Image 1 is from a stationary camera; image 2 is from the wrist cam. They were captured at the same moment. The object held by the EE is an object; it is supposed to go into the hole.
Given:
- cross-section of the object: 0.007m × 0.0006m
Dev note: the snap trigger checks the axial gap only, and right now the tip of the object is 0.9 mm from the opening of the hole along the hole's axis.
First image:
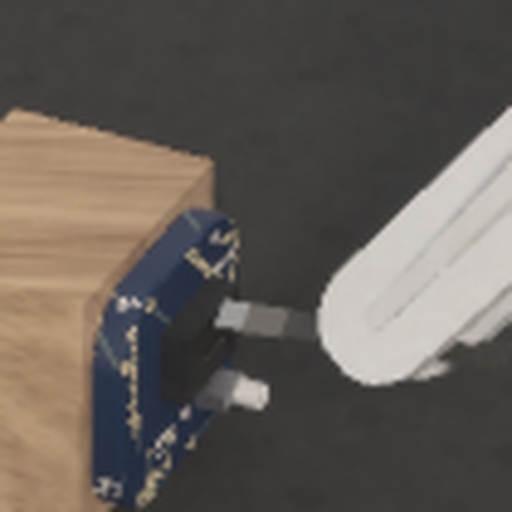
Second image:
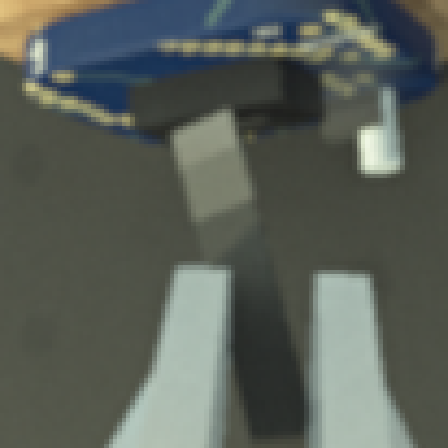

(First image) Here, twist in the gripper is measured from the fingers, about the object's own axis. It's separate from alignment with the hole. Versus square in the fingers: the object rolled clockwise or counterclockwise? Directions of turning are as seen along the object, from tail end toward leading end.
Counterclockwise

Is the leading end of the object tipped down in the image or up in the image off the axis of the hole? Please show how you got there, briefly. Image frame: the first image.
Leading end at [219, 314]
30 mm back along its center line: [416, 343]
If it were straight, that would be at [405, 365]
The difference has a component of 25.3 px up in the image
At about 6.84 px/mm, that's 25.3 / 6.84 = 3.7 mm
Its tail end leans asin(3.7 / 30) = 7° that way, so its leading end points down in the image
Answer: Down

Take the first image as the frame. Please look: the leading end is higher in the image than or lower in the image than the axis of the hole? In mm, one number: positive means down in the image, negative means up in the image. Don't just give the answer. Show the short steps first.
Leading end at [219, 314], hole at [213, 345]
Gap along the axis ≈ 0.9 mm
Pushed straight in, it lands at [214, 312]
Its miss has a component of 31.4 px up in the image
Scale that way ≈ 6.68 px/mm
Offset = 31.4 / 6.68 = 4.7 mm
Answer: -4.7

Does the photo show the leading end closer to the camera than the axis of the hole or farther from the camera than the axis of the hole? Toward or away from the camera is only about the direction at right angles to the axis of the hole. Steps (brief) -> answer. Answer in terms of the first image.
The first image: leading end at [219, 314], hole at [213, 345]
The second image: leading end at [201, 122], hole at [229, 125]
Let g be the gap along the axis, d the offset away from the first image's camera, and s the offset downward in the first image
s ≈ -4.7 mm
In the first image it looks -0.4 mm out along the axis: 0.94 g + 0.33 d = -0.4
In the second image it looks -2.9 mm across the axis (right is positive): 0.99 d - 0.17 s = -2.9
Solving: g = 0.9 mm, d = -3.7 mm
Answer: Closer

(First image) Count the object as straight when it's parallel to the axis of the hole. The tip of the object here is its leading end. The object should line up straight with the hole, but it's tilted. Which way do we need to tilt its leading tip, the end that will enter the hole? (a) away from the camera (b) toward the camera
a

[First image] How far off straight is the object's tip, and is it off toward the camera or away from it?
9°, toward the camera
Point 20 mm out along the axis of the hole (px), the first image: [335, 379]
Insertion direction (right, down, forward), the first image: [-0.89, -0.30, 0.34]
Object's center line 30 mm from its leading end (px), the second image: [274, 400]
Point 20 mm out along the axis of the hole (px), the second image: [243, 308]
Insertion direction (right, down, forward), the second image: [-0.08, -0.98, 0.20]
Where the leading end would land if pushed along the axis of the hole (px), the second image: [200, 114]

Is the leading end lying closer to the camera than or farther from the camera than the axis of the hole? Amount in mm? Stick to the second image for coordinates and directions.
Closer, 5.2 mm

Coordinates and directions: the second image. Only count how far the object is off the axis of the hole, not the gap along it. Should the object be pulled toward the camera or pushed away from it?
pushed
